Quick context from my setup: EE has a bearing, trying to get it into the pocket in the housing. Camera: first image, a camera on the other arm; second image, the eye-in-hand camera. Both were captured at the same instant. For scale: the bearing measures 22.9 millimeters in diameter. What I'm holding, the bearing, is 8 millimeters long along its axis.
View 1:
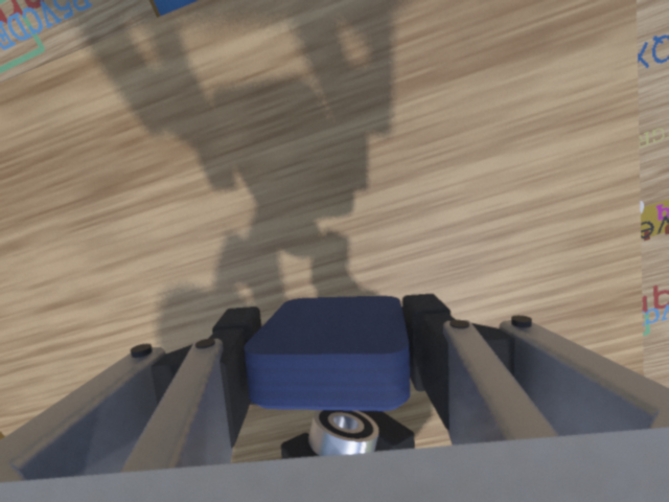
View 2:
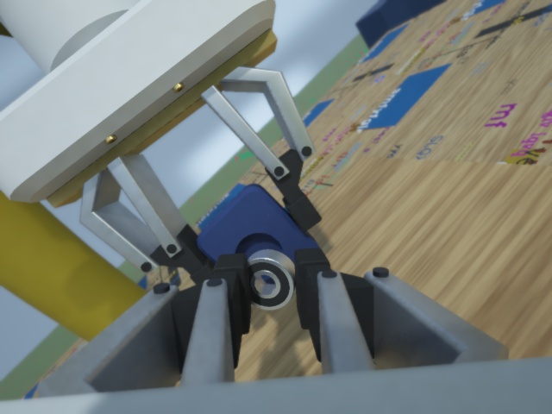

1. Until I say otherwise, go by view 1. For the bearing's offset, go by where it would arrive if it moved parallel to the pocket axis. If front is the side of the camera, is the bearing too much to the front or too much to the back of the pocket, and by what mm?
Too much to the back, 3 mm.

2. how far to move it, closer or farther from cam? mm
closer, 3 mm

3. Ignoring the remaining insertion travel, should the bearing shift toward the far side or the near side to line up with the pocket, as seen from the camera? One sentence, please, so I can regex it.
It should shift toward the near side.

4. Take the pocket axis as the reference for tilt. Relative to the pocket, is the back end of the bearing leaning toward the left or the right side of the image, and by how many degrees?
Toward the left side, 16 degrees

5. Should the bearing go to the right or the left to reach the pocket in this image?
The left

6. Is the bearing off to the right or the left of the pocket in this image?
The right

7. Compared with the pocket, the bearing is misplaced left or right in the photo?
Right

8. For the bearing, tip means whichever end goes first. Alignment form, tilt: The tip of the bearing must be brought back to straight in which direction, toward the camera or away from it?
The tip must be brought back 5° toward the camera.
